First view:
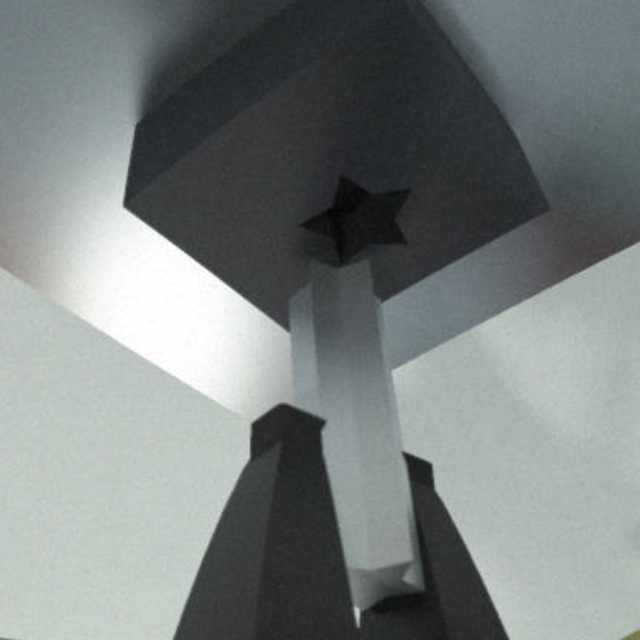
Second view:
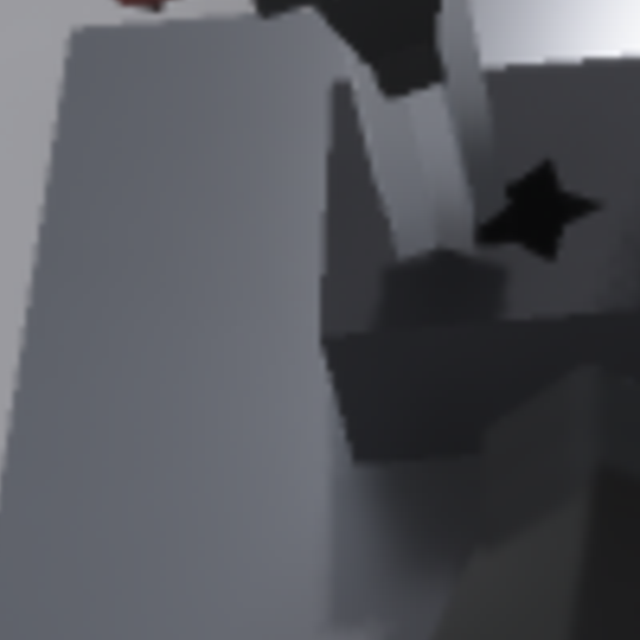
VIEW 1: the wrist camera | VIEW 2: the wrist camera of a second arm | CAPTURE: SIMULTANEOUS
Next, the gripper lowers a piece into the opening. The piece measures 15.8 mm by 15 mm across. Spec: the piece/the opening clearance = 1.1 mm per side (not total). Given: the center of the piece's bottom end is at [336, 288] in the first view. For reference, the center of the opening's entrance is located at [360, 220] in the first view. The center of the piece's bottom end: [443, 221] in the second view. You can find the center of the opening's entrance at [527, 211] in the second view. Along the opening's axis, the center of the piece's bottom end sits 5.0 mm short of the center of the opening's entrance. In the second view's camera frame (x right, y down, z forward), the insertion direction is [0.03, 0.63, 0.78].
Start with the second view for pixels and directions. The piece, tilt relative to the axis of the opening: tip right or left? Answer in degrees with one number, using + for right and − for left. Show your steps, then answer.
Tip at [443, 221]
10 mm back along its center line: [430, 160]
If it were straight, that would be at [431, 162]
The difference has a component of 0.7 px left
At about 8.31 px/mm, that's 0.7 / 8.31 = 0.1 mm
Its back end leans asin(0.1 / 10) = 1° that way, so its tip points right
Answer: 1

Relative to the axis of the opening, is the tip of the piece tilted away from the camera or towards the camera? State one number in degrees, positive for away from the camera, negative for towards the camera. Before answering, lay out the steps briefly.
Tip at [443, 221]
10 mm back along its center line: [430, 160]
If it were straight, that would be at [431, 162]
The difference has a component of 2.6 px away from the camera
At about 5.58 px/mm, that's 2.6 / 5.58 = 0.5 mm
Its back end leans asin(0.5 / 10) = 3° that way, so its tip points towards the camera
Answer: -3

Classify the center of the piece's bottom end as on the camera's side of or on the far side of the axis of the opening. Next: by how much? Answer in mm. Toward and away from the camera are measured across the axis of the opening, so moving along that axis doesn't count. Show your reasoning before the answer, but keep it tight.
The second view: tip at [443, 221], opening at [527, 211]
The first view: tip at [336, 288], opening at [360, 220]
Let g be the gap along the axis, d the offset away from the second view's camera, and s the offset to the right in the second view
s ≈ -10.5 mm
In the second view it looks 0.4 mm out along the axis: 0.73 g + 0.69 d + 0.02 s = 0.4
In the first view it looks 10.5 mm out along the axis: 0.65 g - 0.64 d - 0.42 s = 10.5
Solving: g = 5.0 mm, d = -4.4 mm
Answer: 4.4 mm to the camera's side

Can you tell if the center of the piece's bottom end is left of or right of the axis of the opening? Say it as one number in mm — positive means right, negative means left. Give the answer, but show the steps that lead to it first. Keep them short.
Tip at [443, 221], opening at [527, 211]
Gap along the axis ≈ 5.0 mm
Pushed straight in, it lands at [449, 250]
Its miss has a component of 83.4 px left
Scale that way ≈ 7.93 px/mm
Offset = 83.4 / 7.93 = 10.5 mm
Answer: -10.5

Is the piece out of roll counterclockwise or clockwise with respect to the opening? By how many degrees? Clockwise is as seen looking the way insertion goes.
13 degrees counterclockwise

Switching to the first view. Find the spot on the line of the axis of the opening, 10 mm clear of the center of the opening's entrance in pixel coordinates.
[368, 261]

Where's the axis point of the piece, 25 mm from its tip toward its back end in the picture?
[348, 404]

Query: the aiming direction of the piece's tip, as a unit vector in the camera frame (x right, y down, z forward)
[-0.11, -0.82, 0.56]

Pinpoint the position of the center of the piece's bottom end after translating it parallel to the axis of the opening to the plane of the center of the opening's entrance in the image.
[332, 268]

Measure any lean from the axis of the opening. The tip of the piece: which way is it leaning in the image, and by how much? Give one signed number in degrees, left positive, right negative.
-2°

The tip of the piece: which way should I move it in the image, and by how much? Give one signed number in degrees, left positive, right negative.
2°
